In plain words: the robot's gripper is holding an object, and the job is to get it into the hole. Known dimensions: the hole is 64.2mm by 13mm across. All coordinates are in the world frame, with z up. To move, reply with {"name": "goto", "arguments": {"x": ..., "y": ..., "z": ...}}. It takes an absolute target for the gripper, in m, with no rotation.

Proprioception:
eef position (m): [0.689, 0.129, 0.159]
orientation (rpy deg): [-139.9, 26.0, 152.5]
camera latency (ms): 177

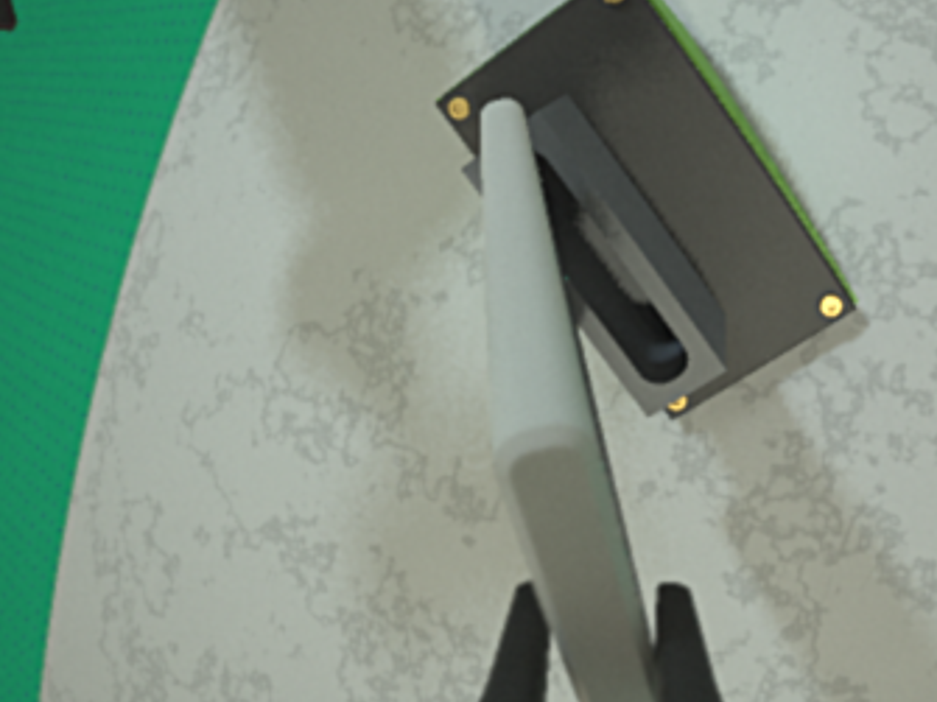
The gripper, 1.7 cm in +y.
{"name": "goto", "arguments": {"x": 0.689, "y": 0.146, "z": 0.159}}
